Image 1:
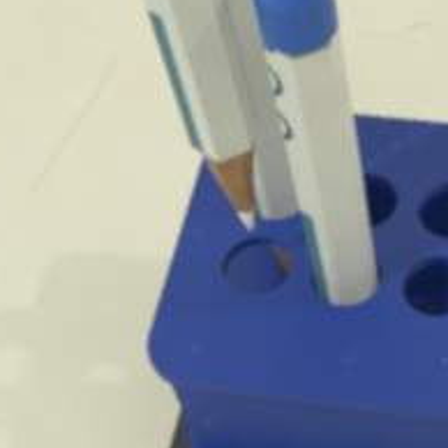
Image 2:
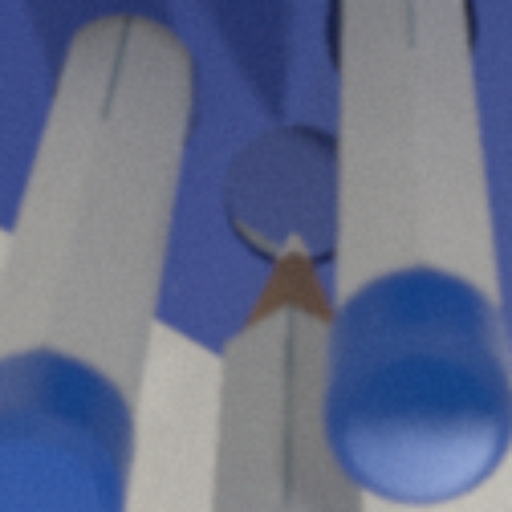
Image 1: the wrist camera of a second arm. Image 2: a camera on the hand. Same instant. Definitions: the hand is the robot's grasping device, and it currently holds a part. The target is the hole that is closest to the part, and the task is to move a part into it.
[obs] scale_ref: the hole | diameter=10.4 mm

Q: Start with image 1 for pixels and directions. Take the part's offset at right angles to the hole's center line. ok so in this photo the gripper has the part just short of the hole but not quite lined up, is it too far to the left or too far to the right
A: too far to the right
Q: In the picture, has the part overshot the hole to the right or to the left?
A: It has overshot to the right.
